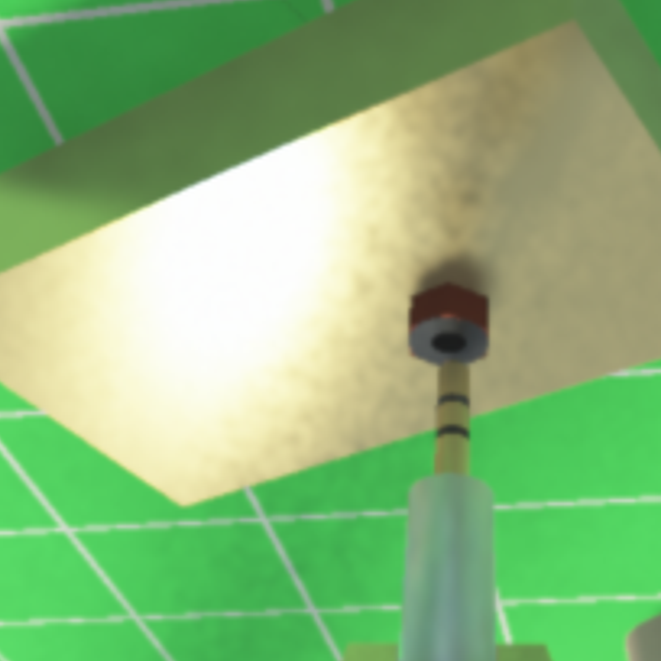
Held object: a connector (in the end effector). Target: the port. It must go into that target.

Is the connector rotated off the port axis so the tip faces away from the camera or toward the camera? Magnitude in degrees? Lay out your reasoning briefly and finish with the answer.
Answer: If it were straight, the connector would be seen about 57° from end-on
It's seen about 57° from end-on
Its tail end leans 57 - 57 = 0°
Final answer: 0°
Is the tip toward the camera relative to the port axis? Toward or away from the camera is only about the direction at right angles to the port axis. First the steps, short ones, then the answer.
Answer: Tip at (454, 366), port at (448, 342)
Gap along the axis ≈ 1.1 mm
Pushed straight in, it lands at (454, 357)
Its miss has a component of 14.8 px away from the camera
Scale that way ≈ 5.5 px/mm
Offset = 14.8 / 5.5 = 2.7 mm
Final answer: no
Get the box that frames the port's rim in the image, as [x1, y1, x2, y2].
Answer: [430, 331, 466, 353]
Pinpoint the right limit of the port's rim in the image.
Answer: (466, 343)
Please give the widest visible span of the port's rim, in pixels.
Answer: 37 px
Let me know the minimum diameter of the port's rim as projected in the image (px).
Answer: 22 px
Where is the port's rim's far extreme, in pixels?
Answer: (448, 353)
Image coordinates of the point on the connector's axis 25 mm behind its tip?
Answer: (448, 621)
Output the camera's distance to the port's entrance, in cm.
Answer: 11.0 cm
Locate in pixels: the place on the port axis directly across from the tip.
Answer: (448, 351)
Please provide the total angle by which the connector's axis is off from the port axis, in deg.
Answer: 0°
